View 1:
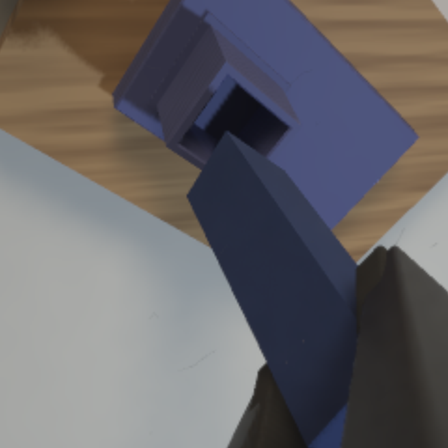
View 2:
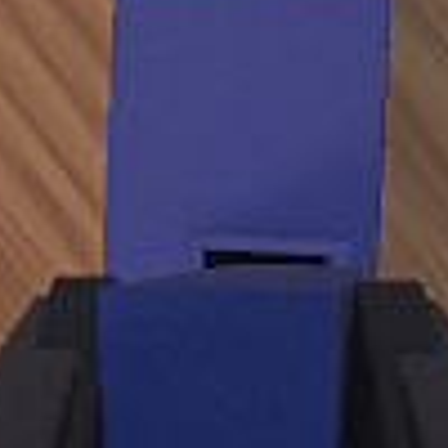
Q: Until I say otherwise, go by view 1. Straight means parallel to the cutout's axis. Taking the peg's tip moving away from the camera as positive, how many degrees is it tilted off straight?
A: 4.0°
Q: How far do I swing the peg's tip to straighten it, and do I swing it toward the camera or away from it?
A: 4.0°, toward the camera
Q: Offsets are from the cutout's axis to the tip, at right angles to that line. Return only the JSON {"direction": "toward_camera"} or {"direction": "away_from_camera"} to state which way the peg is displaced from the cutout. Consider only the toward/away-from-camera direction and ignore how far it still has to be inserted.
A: {"direction": "away_from_camera"}
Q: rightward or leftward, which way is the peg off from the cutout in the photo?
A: leftward
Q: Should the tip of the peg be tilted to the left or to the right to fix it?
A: The tip should be tilted to the right.
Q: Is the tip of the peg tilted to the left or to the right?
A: The tip is tilted to the left.
